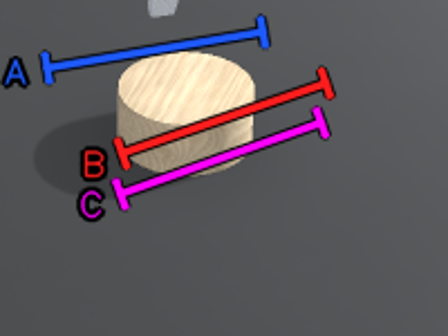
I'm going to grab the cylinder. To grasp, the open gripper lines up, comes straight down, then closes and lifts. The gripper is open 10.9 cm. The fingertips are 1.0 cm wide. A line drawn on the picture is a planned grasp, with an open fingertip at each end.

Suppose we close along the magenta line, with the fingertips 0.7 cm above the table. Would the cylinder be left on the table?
Yes
